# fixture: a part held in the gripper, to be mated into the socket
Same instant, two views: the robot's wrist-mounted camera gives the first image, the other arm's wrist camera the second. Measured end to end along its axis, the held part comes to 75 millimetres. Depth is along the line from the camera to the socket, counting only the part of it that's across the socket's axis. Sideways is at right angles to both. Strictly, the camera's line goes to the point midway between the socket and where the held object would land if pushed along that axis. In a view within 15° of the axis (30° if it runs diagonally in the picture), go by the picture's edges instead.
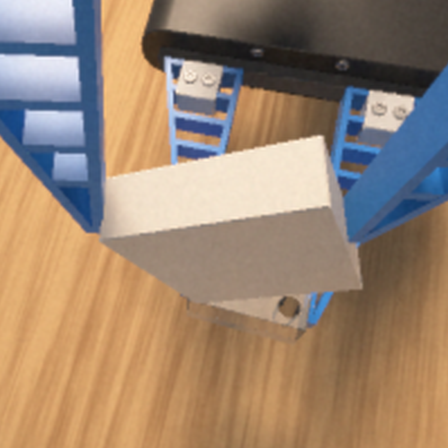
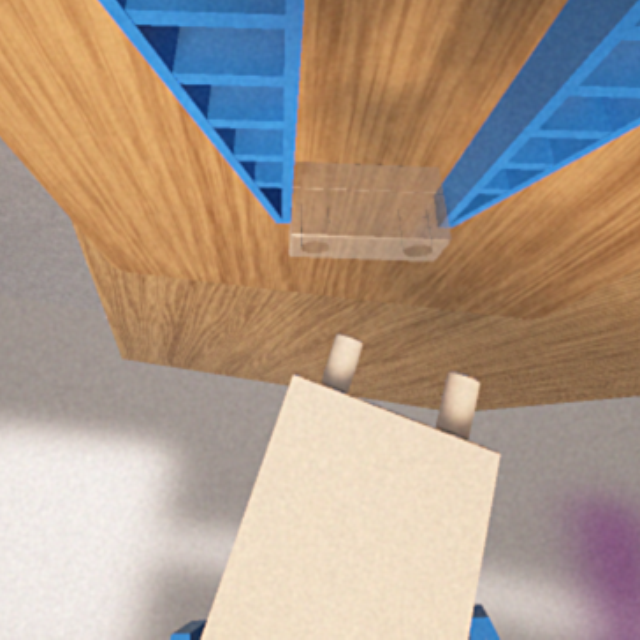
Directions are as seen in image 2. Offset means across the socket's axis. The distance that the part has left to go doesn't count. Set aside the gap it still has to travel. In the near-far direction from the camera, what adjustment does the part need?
Move it nearer the camera.
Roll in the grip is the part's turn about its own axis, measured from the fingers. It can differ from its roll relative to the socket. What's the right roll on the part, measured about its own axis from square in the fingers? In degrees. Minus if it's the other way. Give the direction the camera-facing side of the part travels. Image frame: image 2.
-1
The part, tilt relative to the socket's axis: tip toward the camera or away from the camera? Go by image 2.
toward
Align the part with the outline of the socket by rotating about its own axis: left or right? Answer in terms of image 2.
right
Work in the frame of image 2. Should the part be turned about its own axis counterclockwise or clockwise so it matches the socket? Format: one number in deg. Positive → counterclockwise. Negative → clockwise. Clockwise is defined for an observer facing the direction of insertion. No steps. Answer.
-15
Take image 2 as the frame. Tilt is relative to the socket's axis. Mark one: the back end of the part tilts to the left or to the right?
left
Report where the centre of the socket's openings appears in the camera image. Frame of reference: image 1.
[249, 296]
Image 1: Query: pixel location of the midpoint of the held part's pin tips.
[282, 283]
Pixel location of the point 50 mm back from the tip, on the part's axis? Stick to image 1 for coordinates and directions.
[238, 231]
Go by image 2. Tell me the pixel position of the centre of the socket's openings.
[366, 249]
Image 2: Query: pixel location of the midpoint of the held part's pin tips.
[404, 356]
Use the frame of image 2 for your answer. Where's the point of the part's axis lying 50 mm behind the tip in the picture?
[342, 588]
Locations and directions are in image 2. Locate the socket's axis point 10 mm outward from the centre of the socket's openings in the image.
[369, 283]
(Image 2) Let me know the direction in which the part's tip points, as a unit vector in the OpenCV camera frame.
[0.35, -0.87, 0.34]
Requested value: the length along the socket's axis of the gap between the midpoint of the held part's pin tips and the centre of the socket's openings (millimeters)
28.0 mm
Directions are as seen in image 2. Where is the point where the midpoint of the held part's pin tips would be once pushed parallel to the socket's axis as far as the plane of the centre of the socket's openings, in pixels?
[393, 253]
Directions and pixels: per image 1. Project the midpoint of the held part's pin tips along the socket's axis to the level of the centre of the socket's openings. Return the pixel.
[270, 307]
